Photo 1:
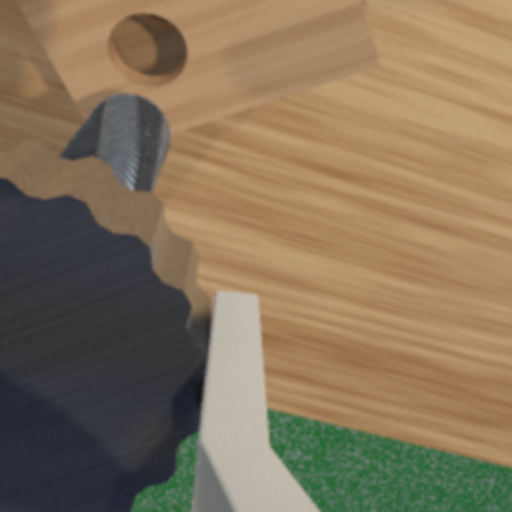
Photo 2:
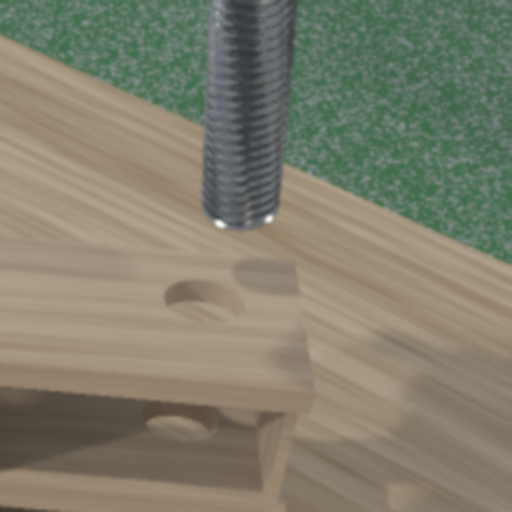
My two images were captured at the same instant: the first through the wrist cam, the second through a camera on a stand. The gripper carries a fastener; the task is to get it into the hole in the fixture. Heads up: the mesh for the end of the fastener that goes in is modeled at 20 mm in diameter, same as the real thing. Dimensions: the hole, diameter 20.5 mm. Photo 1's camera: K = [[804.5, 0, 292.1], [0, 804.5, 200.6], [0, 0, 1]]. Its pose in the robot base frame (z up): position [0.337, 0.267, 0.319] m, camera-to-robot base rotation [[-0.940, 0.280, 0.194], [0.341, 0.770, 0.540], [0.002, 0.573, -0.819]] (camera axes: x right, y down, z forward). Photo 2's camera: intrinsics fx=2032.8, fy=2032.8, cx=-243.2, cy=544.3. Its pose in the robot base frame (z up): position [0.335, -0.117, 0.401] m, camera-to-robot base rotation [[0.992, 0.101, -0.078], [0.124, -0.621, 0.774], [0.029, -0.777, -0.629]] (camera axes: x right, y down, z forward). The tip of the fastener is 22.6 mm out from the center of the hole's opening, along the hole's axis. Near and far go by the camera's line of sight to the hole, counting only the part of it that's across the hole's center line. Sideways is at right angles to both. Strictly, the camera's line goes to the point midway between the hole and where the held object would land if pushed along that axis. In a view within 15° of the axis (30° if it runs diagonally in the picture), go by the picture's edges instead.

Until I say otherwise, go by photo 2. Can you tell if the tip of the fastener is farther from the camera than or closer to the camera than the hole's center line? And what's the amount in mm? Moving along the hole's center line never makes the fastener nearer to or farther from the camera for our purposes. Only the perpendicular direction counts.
10 mm farther
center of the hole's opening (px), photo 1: [147, 51]
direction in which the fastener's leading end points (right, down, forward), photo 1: [-0.05, -0.33, 0.94]
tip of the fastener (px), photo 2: [240, 206]
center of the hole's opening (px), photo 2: [204, 301]
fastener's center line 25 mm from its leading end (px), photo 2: [245, 128]
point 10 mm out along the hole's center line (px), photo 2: [210, 267]
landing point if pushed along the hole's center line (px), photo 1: [144, 89]
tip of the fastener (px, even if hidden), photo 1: [130, 132]
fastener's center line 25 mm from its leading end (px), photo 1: [113, 162]
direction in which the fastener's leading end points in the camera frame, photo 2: [0.14, 0.62, 0.77]

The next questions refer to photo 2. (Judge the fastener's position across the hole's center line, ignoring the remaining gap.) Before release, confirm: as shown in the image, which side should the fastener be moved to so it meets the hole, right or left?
Left

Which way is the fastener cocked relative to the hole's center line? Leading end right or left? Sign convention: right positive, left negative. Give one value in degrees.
6

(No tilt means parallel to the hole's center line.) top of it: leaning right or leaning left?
left
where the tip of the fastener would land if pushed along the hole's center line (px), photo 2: [224, 283]

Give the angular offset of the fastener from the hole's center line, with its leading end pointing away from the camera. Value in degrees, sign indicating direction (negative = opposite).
15

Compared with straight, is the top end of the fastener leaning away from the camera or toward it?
Toward
